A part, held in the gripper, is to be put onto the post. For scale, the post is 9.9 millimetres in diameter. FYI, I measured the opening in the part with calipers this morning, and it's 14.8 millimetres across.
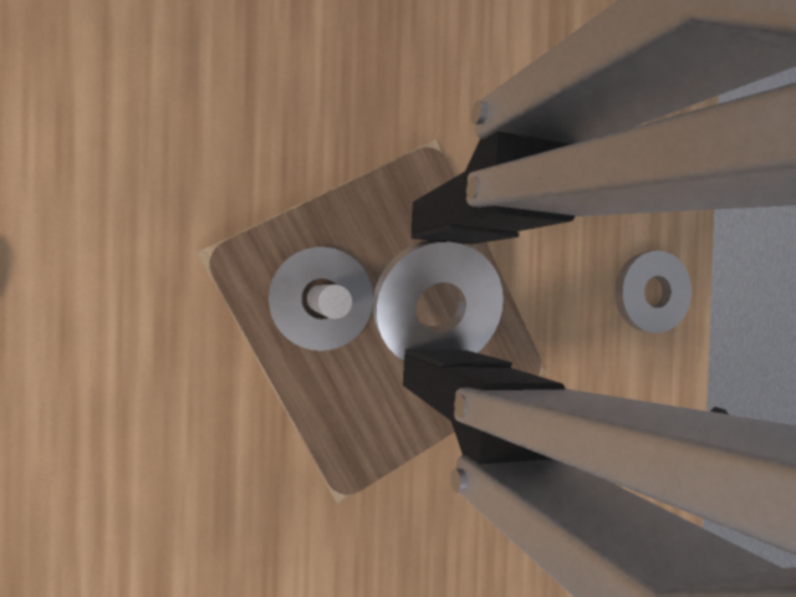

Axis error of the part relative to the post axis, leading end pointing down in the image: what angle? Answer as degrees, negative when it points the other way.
-15
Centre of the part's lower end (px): (435, 302)
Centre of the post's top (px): (335, 301)
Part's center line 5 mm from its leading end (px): (440, 307)
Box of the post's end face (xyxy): [318, 284, 351, 318]
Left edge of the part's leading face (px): (372, 302)
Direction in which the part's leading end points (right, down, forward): [-0.24, -0.27, 0.93]
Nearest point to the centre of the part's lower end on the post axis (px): (339, 302)
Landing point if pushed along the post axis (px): (427, 301)
